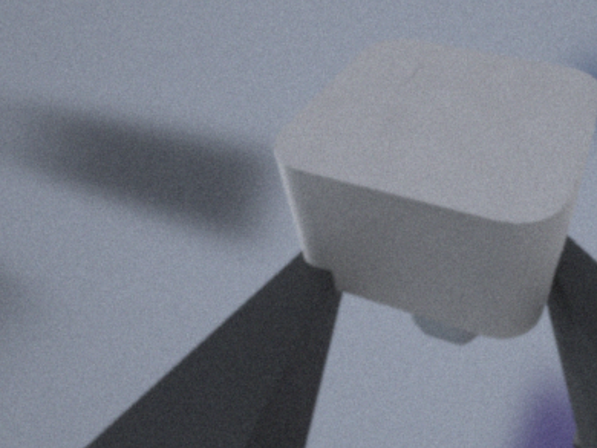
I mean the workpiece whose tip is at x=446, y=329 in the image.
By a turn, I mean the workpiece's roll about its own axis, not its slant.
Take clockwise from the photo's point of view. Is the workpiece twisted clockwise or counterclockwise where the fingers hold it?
clockwise

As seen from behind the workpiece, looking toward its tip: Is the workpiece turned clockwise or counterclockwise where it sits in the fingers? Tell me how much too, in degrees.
clockwise, 21°

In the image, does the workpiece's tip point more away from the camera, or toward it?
away

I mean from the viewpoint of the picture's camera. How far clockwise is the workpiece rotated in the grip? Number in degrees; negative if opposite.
21
